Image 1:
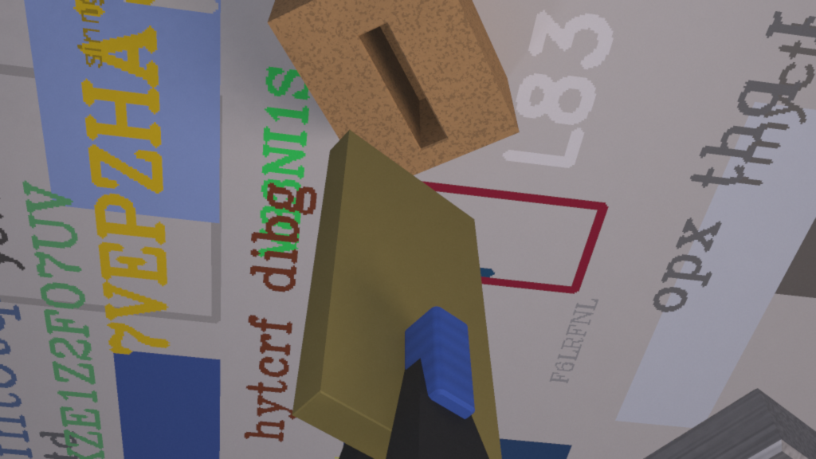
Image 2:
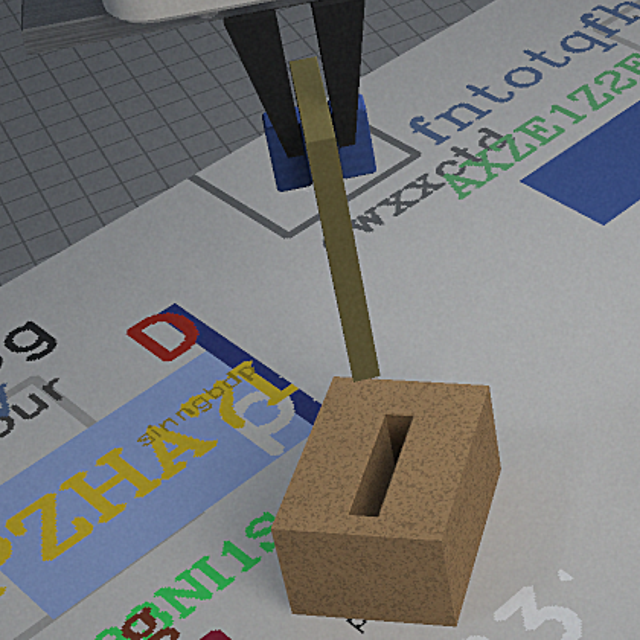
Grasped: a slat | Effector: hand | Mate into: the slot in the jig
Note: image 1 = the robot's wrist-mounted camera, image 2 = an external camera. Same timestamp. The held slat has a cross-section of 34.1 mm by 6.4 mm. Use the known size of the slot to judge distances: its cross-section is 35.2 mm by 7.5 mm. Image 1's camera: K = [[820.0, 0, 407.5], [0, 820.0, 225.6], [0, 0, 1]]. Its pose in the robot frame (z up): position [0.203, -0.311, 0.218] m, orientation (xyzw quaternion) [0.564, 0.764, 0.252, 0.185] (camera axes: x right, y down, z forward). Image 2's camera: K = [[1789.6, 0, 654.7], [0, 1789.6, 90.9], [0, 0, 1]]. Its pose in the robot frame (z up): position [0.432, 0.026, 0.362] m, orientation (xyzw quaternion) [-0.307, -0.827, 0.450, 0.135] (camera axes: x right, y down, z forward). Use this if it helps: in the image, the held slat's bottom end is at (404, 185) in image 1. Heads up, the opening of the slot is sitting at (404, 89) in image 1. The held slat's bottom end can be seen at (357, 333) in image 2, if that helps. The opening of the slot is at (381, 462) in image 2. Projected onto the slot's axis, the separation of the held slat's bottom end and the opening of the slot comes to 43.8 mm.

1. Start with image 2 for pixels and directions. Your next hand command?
Twist the slat 24° clockwise, as seen from its back end. Then guide it straight in.
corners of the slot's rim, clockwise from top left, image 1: (358, 36), (386, 23), (446, 138), (420, 149)
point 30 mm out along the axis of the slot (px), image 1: (404, 151)
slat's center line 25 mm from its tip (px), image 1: (404, 260)
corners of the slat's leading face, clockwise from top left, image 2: (334, 293), (360, 287), (380, 376), (353, 382)
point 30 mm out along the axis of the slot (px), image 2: (364, 376)
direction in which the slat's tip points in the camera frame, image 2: [0.05, 0.83, 0.56]
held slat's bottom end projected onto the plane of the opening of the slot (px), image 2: (382, 462)
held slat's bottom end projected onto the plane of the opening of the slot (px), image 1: (404, 89)
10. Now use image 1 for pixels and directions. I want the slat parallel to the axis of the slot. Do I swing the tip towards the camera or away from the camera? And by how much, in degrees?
0°
